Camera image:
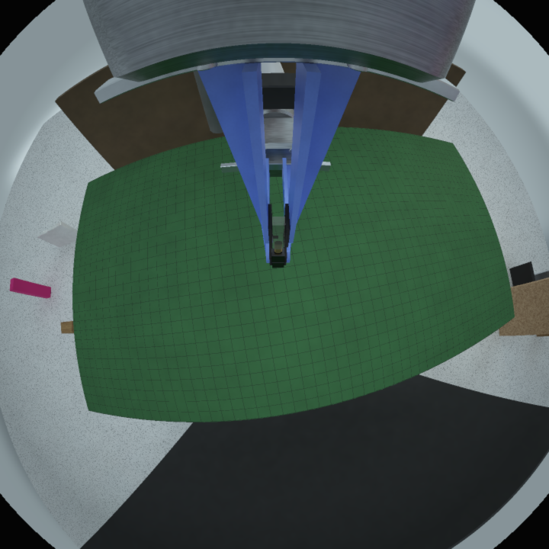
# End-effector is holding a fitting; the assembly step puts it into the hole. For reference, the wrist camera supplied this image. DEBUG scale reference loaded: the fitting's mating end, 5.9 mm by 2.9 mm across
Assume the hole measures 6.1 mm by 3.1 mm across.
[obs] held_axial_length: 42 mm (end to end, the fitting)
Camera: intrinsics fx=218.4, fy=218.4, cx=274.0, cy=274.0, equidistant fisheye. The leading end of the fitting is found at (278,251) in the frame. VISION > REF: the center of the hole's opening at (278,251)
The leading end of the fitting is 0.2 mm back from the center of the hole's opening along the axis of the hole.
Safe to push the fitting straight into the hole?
Yes. It's lined up and straight, so slide it straight in.
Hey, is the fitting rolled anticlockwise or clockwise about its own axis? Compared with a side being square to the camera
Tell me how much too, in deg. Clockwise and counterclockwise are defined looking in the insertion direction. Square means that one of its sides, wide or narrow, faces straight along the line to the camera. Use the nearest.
Unclear from this view: probably between 5.0 degrees clockwise and 32.0 degrees anticlockwise. I'd look again from closer, or from another side.
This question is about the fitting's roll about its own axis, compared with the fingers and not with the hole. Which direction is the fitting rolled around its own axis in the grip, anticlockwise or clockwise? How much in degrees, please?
Can't tell exactly from this view: somewhere between 9.0 degrees clockwise and 28.0 degrees anticlockwise. A closer look or another angle would help.
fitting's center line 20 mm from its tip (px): (278,238)
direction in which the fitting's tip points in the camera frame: [0.01, 0.38, 0.93]
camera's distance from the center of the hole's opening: 17.5 cm
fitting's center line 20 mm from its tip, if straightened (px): (278,238)
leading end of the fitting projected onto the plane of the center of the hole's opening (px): (278,252)
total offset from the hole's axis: 0.1 mm
